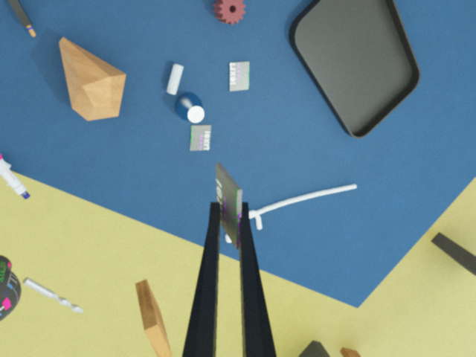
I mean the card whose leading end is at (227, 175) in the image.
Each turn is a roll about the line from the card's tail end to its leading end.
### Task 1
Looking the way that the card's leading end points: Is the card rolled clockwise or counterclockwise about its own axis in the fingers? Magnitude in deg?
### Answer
23° clockwise
